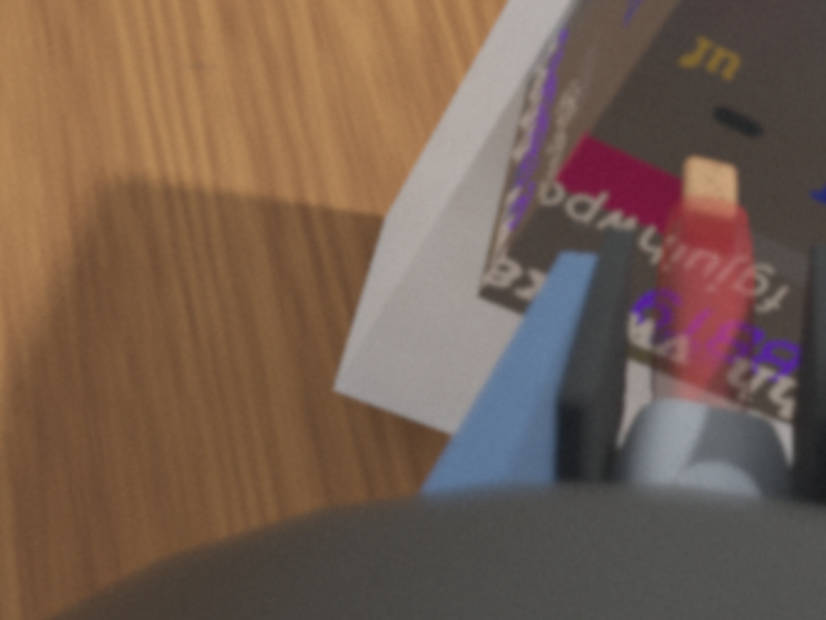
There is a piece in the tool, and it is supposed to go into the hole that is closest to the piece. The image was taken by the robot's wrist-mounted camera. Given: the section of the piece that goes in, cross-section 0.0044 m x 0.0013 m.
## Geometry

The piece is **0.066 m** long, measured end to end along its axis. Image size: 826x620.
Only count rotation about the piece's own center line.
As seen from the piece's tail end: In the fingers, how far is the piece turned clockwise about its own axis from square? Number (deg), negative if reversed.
13
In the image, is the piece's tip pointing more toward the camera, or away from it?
Away
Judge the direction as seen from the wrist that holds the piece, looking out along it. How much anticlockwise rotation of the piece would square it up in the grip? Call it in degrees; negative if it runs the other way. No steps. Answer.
13
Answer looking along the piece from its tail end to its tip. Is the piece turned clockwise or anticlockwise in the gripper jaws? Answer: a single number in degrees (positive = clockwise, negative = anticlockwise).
13
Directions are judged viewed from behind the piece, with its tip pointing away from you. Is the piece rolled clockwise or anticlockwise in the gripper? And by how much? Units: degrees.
Clockwise, 13°
